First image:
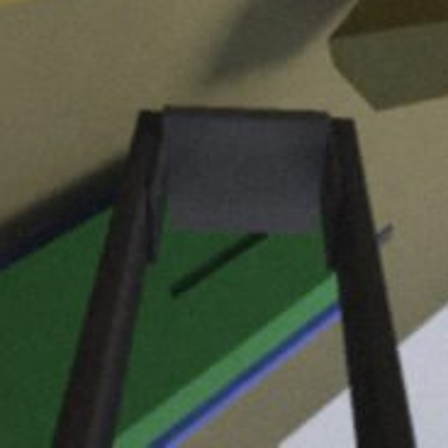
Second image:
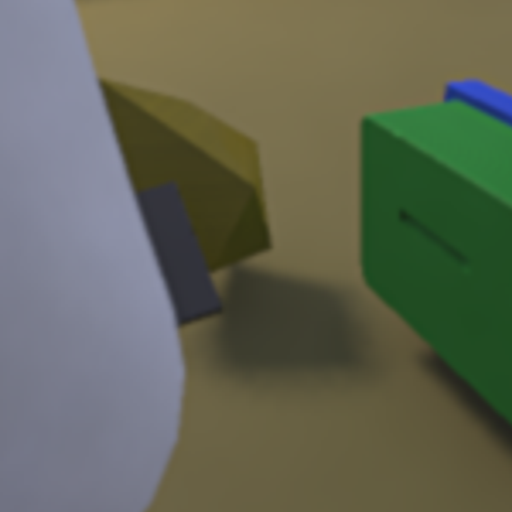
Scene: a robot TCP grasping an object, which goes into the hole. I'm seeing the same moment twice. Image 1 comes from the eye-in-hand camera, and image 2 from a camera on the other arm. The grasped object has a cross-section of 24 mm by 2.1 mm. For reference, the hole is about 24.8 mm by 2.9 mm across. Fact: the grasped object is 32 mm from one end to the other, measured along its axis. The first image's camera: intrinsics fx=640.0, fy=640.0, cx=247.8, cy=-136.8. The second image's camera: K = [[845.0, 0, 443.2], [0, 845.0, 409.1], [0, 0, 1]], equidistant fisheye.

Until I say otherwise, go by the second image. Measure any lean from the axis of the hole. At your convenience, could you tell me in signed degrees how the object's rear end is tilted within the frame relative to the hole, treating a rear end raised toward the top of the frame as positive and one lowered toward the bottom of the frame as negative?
-3°
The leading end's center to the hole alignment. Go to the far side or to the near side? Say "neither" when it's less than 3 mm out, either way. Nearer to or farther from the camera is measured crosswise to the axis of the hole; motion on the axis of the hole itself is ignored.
Far side
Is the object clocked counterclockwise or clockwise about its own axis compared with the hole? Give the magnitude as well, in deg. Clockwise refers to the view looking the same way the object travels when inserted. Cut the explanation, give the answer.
34 degrees clockwise
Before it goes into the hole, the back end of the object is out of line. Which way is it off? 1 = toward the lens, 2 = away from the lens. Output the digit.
2
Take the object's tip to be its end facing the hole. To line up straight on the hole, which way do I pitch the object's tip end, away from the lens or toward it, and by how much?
Away from the lens, 5°
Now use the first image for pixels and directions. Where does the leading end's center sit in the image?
(243, 226)
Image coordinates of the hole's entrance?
(219, 260)
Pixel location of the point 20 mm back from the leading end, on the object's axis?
(244, 160)
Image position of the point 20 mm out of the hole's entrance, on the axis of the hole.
(218, 224)
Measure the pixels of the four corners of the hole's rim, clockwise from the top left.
(167, 286), (262, 223), (268, 234), (173, 300)
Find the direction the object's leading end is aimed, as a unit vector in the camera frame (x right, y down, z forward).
[-0.01, 0.83, 0.56]
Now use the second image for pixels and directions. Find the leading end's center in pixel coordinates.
(197, 244)
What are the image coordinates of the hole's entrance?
(432, 239)
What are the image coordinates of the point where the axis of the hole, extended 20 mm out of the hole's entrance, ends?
(333, 264)
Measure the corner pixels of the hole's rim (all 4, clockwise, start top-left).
(398, 206), (470, 260), (469, 275), (398, 220)
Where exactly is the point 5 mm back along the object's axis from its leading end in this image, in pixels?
(167, 254)
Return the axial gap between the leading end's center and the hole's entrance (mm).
43.6
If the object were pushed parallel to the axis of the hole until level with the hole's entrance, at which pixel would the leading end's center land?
(435, 187)
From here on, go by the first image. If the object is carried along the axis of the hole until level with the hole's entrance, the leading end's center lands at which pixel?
(241, 308)
